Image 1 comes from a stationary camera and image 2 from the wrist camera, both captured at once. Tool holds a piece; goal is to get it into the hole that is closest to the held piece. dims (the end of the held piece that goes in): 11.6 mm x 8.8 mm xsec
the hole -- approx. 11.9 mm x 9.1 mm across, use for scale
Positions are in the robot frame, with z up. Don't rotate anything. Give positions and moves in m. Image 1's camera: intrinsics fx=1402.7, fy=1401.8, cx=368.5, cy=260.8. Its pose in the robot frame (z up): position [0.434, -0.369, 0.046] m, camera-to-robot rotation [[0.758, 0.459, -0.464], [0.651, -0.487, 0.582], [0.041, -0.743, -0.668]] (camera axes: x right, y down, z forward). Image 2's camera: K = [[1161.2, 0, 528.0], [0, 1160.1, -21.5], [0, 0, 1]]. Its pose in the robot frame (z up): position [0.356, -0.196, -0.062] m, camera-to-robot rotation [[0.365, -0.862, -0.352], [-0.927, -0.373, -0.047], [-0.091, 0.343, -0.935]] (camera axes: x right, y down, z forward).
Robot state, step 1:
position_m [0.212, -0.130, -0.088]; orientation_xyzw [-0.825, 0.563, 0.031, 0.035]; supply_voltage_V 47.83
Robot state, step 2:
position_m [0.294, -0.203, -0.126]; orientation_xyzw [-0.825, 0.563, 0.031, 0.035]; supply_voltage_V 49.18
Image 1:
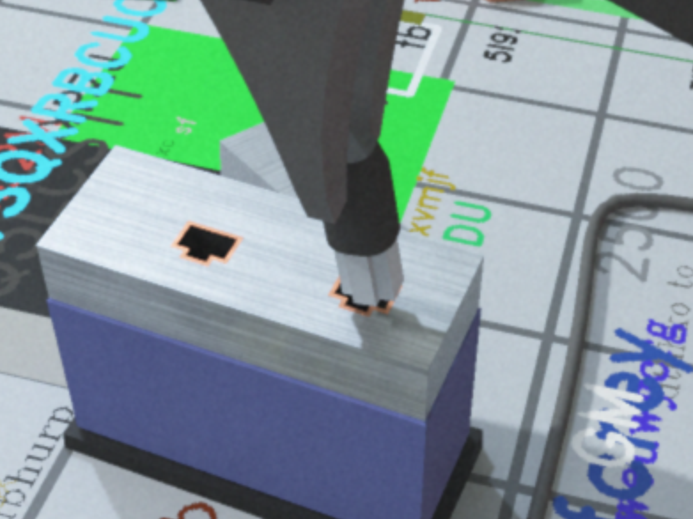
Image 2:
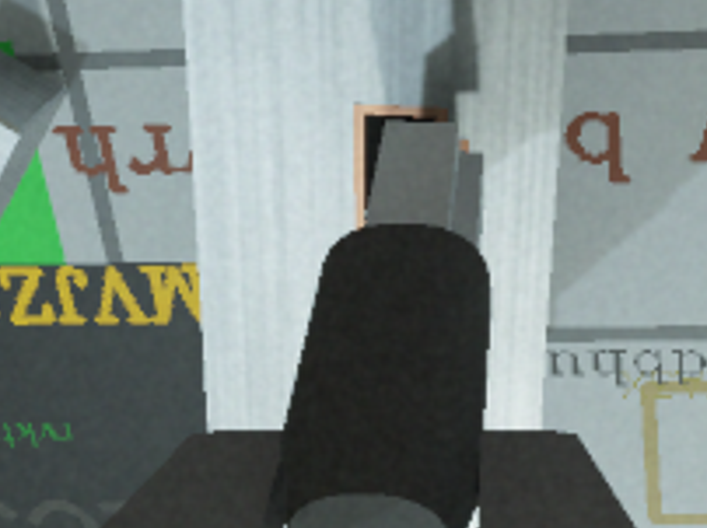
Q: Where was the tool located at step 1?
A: [0.212, -0.130, -0.088]
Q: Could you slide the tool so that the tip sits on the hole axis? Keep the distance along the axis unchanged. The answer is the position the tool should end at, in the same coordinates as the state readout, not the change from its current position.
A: [0.290, -0.201, -0.126]
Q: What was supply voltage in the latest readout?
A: 49.18 V
